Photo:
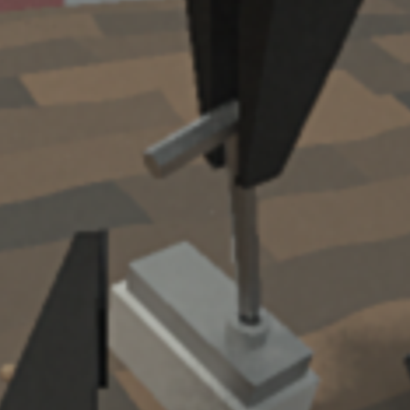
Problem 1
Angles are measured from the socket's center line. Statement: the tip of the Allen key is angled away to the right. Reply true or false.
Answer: true
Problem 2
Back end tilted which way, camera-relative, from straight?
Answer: Toward the camera.
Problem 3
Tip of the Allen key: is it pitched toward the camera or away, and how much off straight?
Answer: Away, 11°
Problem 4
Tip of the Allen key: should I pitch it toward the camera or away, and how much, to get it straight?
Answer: Toward, 11°
